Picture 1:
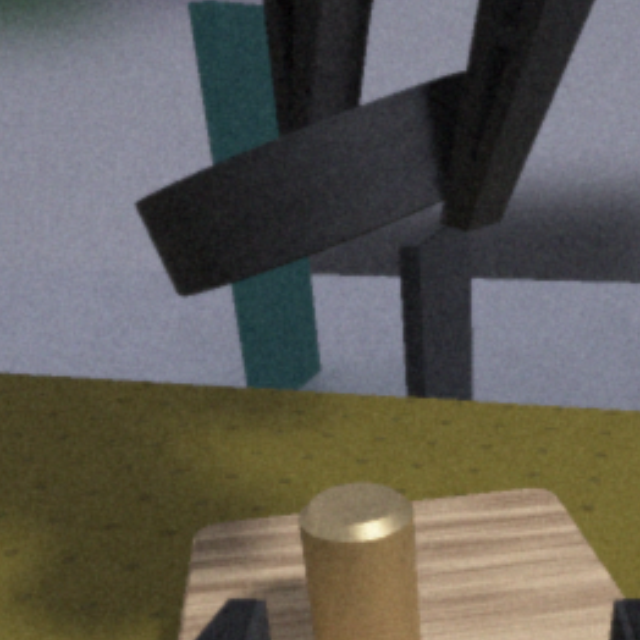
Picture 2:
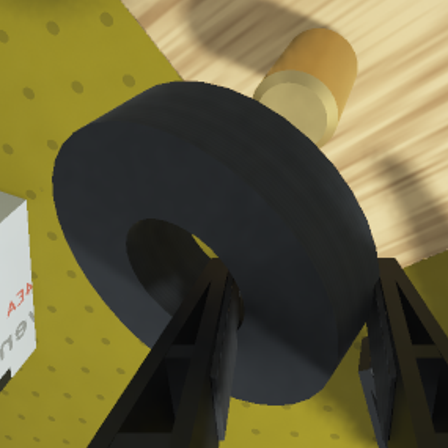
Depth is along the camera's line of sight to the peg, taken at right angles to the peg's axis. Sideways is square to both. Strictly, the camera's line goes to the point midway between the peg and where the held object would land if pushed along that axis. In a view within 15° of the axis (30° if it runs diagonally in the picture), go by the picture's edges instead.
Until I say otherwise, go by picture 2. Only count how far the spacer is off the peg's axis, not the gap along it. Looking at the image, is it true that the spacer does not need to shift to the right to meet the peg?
Yes
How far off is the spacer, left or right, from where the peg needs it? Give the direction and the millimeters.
0.8 mm right
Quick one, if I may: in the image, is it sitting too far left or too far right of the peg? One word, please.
right
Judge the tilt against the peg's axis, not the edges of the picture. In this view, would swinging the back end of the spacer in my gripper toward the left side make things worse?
Yes
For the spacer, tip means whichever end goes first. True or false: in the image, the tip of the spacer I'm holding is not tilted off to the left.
True
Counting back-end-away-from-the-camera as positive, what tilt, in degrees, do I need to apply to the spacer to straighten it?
-12 degrees
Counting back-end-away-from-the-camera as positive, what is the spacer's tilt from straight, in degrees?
12 degrees
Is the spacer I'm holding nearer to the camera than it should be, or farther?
It's nearer than it should be.
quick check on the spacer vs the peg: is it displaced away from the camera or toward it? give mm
toward the camera, 1.0 mm
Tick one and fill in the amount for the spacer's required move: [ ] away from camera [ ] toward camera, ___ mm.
Away from camera, 1.0 mm
